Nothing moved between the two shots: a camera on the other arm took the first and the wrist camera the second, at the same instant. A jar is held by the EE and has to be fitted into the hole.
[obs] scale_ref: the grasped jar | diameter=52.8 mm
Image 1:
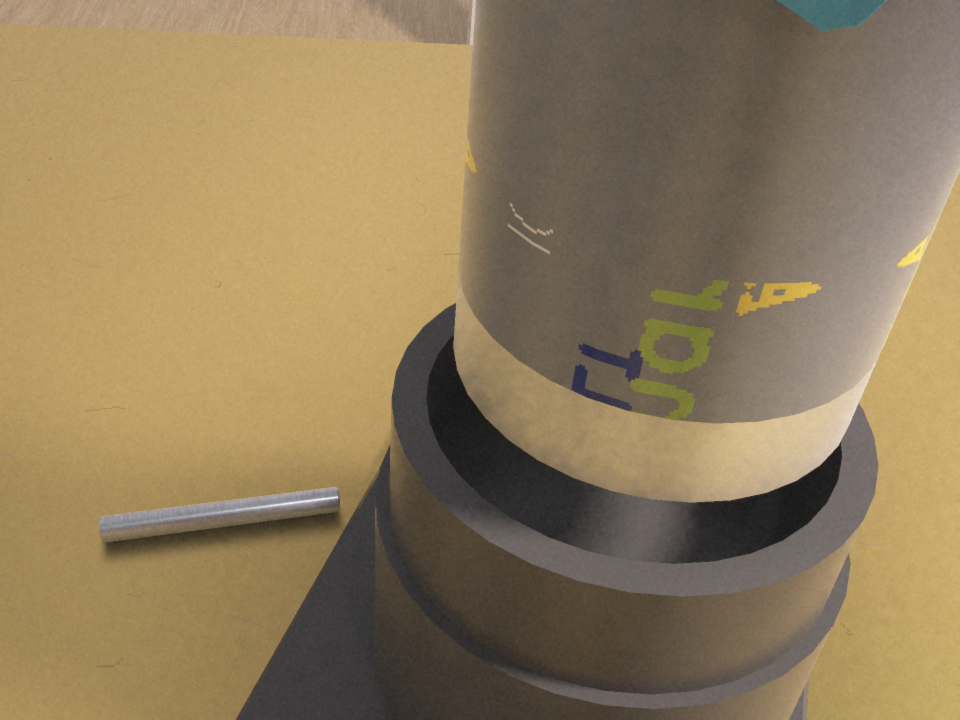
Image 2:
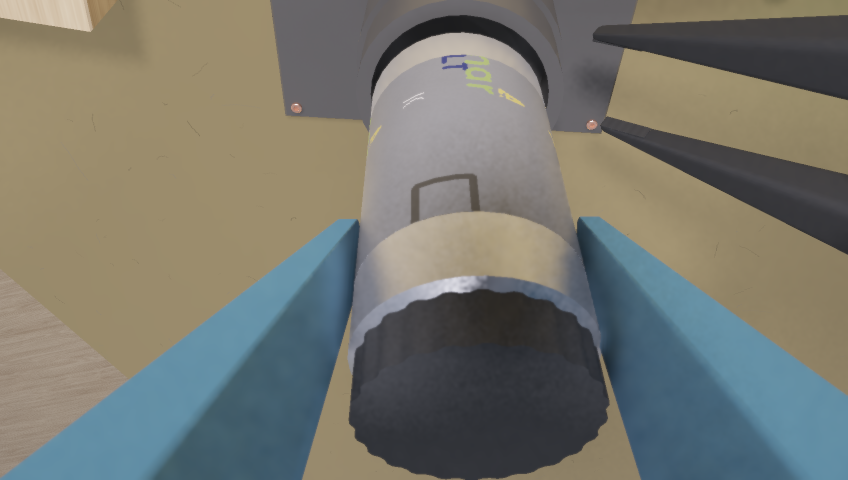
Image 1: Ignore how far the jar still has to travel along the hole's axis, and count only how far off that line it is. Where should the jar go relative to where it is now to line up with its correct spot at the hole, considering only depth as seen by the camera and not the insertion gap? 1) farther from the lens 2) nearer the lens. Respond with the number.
2
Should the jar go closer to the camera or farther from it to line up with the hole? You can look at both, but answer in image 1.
Closer
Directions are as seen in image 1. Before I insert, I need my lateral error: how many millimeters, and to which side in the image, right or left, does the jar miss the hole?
1.0 mm, right
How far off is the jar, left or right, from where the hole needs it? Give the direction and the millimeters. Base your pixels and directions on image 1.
1.0 mm right
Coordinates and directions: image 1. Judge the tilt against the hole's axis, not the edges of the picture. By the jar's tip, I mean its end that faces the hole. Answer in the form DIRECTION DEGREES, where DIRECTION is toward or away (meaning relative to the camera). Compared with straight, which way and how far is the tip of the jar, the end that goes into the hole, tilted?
away 3
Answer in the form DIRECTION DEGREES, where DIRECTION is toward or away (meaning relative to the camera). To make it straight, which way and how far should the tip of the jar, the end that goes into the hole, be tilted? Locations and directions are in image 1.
toward 3
